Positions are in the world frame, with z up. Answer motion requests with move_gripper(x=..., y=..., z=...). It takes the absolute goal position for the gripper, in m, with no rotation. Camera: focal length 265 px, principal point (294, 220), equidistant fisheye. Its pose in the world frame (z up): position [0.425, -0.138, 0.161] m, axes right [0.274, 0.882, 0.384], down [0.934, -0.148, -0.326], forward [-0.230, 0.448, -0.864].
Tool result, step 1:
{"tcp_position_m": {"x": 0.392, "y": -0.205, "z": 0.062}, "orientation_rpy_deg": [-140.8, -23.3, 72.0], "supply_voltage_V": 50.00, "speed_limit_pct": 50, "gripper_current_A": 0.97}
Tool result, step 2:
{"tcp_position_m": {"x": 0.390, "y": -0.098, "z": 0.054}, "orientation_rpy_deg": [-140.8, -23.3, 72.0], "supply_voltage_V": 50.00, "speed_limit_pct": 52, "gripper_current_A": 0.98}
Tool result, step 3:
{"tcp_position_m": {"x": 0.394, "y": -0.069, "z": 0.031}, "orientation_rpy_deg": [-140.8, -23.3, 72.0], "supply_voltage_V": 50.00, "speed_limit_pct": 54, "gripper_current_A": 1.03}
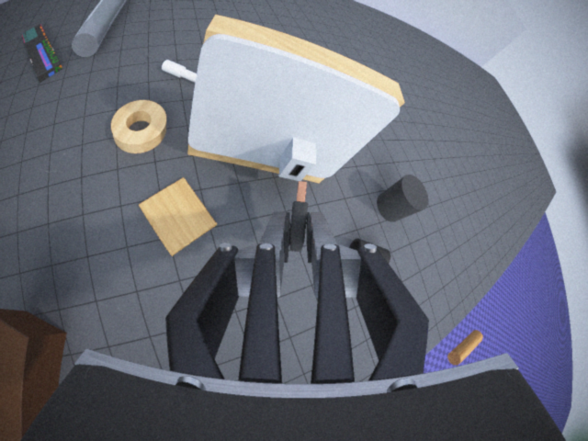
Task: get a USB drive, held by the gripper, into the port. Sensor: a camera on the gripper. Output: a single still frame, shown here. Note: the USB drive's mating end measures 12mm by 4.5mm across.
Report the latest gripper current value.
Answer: 1.03 A
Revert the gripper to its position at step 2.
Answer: move_gripper(x=0.390, y=-0.098, z=0.054)
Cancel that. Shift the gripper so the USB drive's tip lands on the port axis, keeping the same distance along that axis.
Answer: move_gripper(x=0.393, y=-0.073, z=0.031)
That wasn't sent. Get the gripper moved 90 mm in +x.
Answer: move_gripper(x=0.484, y=-0.069, z=0.031)
